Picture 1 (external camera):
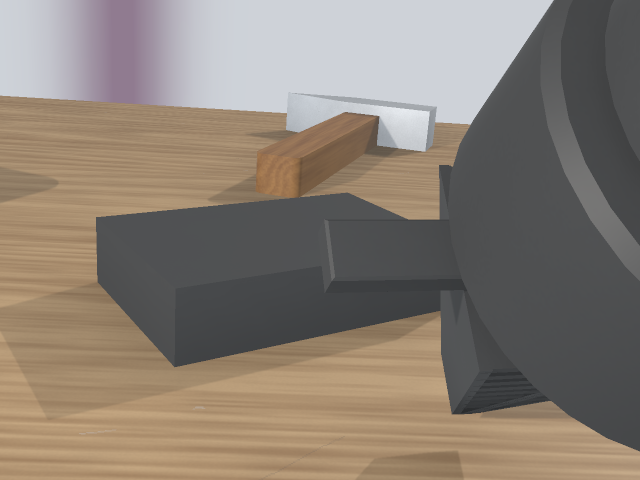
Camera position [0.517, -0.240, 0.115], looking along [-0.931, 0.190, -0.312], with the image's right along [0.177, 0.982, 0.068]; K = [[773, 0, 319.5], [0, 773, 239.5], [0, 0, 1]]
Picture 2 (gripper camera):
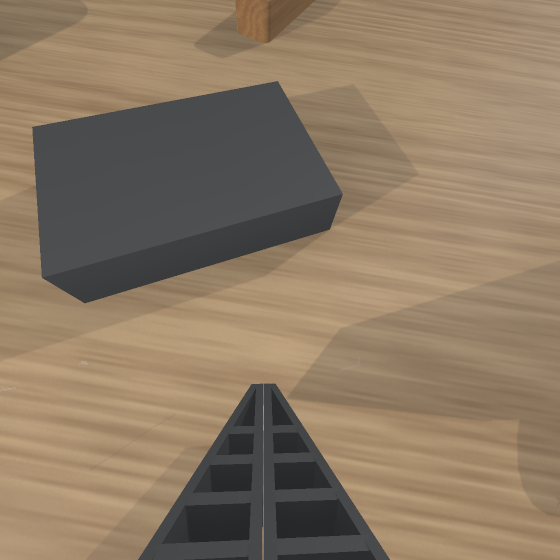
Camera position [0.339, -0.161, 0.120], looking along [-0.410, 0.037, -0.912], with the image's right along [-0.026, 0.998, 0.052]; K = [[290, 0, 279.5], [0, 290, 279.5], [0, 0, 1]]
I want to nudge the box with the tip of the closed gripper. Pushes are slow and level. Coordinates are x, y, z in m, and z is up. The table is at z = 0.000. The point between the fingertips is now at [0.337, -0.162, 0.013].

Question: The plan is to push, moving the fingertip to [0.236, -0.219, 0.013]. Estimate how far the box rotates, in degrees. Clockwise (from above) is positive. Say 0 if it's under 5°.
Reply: 32

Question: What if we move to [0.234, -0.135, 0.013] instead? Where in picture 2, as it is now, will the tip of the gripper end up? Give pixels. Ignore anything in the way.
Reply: [328, 176]

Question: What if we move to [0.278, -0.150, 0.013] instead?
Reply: [298, 254]
